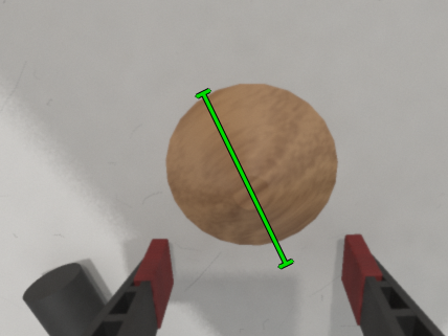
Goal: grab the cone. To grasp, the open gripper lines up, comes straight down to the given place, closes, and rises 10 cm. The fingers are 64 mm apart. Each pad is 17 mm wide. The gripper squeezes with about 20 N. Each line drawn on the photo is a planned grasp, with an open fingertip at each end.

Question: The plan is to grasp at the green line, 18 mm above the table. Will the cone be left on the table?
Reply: Yes.
